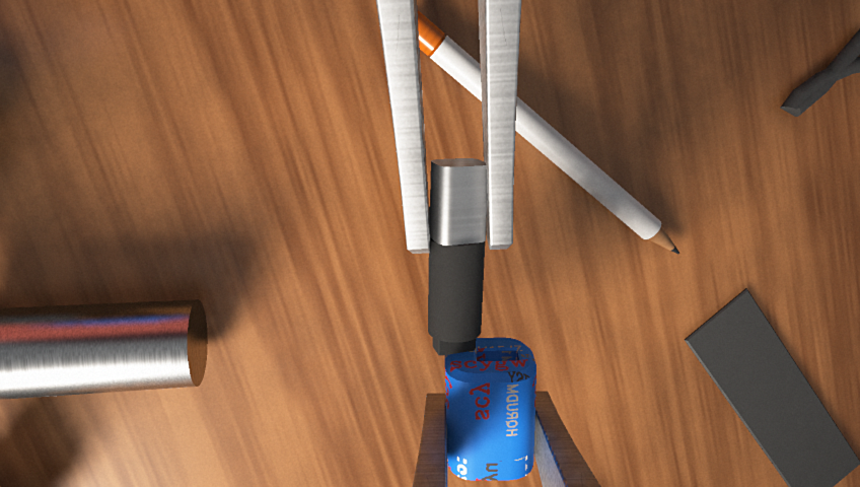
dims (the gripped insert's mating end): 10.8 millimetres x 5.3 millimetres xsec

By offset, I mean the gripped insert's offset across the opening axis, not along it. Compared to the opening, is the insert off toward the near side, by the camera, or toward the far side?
Toward the far side, 1.9 mm.
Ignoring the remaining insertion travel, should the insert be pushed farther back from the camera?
No.
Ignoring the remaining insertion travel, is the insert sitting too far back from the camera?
Yes.
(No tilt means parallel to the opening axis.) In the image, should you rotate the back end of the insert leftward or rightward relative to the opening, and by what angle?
Leftward, 3°
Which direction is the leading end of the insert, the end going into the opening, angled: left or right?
left
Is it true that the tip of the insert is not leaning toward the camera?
No
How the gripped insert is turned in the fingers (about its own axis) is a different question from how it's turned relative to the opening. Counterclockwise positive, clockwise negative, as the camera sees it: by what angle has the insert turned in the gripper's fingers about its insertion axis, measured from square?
19°
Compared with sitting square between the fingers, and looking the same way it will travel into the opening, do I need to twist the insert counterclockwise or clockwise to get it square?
clockwise
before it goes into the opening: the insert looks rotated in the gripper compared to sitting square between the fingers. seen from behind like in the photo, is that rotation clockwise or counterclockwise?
counterclockwise
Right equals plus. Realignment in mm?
11.7 mm
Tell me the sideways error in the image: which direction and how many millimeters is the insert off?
Left, 11.7 mm
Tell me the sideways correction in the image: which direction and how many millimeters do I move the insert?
Right, 11.7 mm
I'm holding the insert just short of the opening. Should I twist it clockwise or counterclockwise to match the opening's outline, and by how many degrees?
Clockwise, 19 degrees.
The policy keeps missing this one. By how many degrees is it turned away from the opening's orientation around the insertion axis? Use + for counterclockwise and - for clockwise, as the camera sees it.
19°
